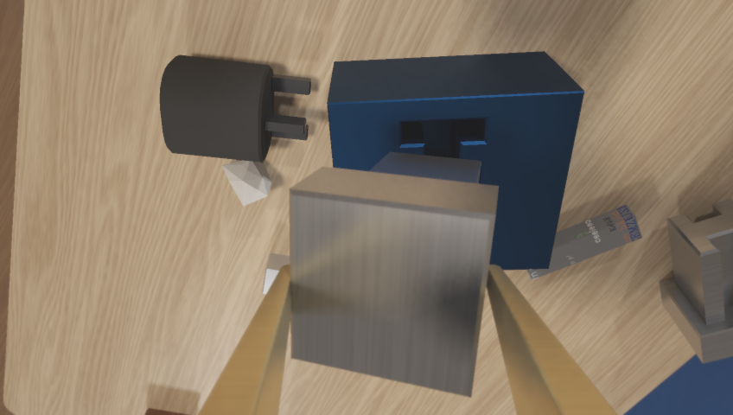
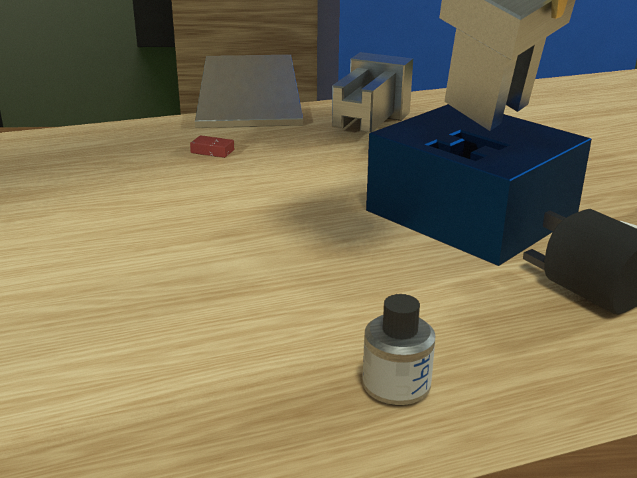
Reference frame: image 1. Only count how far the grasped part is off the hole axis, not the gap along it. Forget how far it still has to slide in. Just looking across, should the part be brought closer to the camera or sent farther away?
closer

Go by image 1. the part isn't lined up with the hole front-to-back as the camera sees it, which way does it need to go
forward, toward the camera

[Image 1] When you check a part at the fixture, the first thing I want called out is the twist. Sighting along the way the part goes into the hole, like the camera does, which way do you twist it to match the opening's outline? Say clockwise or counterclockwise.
counterclockwise

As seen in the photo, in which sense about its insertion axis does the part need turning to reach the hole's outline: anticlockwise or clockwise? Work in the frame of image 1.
anticlockwise

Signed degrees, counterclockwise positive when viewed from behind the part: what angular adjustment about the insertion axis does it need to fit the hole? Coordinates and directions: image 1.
+3

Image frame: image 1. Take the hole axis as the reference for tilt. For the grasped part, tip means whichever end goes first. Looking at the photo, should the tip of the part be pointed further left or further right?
It should be pointed further left.

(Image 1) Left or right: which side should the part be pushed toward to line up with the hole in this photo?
right

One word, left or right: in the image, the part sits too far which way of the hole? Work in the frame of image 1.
left

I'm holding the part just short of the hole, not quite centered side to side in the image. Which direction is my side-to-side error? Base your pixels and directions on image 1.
Leftward.

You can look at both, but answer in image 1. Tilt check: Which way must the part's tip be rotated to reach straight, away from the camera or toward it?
The tip must be rotated 19° toward the camera.

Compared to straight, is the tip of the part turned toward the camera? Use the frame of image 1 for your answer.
No
